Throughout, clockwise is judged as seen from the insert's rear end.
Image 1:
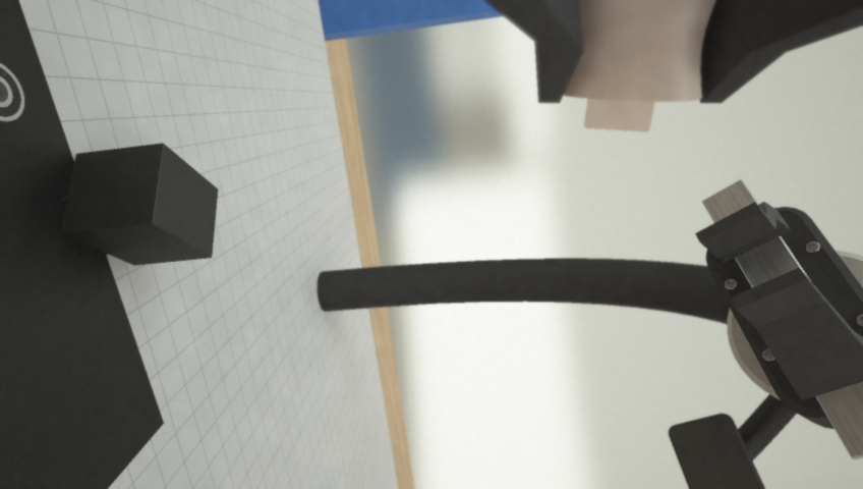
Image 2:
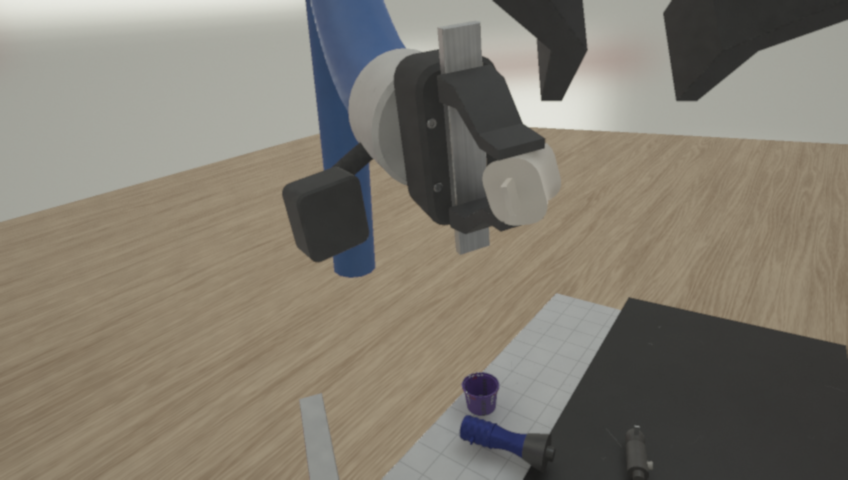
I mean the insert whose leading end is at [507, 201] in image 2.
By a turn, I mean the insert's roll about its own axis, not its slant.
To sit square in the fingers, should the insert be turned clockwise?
No
